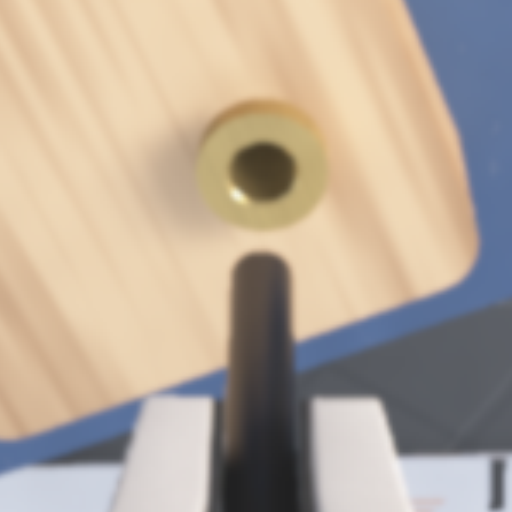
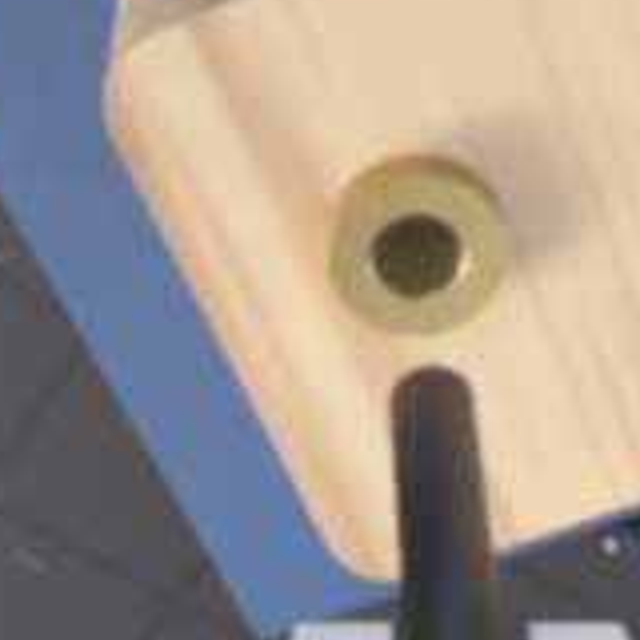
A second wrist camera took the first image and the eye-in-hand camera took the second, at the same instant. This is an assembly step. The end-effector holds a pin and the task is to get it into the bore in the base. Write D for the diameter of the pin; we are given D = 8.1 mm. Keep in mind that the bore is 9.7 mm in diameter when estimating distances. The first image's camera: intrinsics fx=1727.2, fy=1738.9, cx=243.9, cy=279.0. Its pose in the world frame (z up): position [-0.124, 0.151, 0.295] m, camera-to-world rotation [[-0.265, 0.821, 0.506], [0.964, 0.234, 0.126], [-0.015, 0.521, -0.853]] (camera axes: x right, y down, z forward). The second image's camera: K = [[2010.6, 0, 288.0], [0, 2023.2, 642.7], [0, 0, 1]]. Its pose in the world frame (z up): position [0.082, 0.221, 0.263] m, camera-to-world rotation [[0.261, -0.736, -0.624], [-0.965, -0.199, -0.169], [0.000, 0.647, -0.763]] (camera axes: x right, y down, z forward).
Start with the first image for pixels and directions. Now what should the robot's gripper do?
It's lined up and straight, so push it straight in.

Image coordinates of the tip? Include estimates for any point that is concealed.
(261, 273)

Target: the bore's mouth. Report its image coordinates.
(262, 173)

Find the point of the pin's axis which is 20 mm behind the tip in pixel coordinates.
(261, 362)

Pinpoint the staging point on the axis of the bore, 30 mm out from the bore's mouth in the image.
(261, 286)

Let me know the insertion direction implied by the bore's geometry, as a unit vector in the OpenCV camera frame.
[0.01, -0.52, 0.85]

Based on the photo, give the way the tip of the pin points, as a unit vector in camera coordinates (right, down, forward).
[0.01, -0.52, 0.85]

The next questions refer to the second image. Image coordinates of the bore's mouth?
(417, 258)

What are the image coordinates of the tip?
(431, 396)

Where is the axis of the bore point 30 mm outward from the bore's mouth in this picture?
(433, 424)

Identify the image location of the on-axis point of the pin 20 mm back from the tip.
(443, 526)

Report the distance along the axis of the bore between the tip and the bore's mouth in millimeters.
26.1 mm

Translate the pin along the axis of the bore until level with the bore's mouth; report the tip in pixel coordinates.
(417, 254)

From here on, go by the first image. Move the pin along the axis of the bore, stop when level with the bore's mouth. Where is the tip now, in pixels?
(262, 176)
